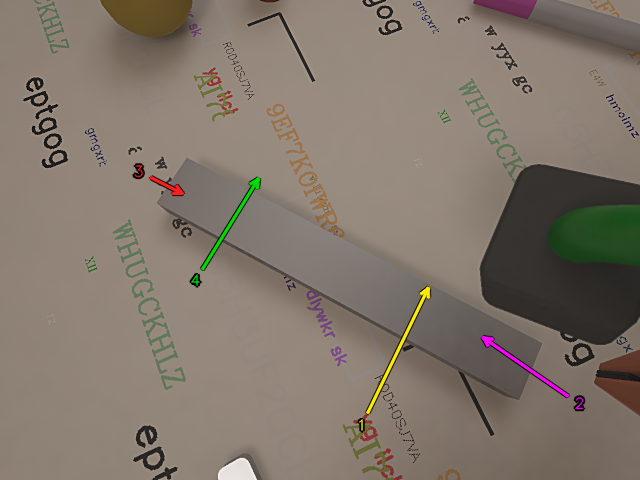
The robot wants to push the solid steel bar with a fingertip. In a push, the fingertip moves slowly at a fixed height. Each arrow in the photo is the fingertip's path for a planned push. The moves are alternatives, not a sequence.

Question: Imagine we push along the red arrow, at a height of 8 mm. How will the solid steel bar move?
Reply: It slides along with almost no turn.

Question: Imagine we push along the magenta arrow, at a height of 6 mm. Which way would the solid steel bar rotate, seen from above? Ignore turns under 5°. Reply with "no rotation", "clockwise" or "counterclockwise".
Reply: no rotation
